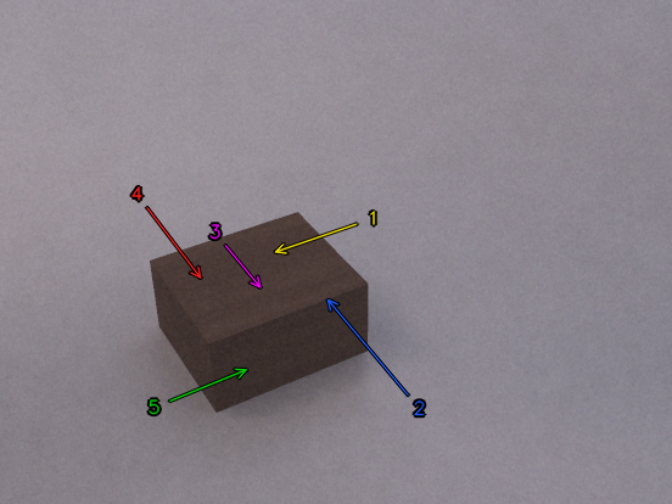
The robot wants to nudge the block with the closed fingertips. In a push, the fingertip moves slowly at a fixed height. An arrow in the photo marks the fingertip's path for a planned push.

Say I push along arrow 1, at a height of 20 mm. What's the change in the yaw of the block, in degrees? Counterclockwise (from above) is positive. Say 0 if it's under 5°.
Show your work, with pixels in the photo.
The push goes from [356, 224] to [275, 251].
In the photo, it goes mostly left.
The center of mass is at [259, 306].
The push's line passes above the center of mass.
Pushing left, above the center of mass, turns it counterclockwise.
Answer: 16
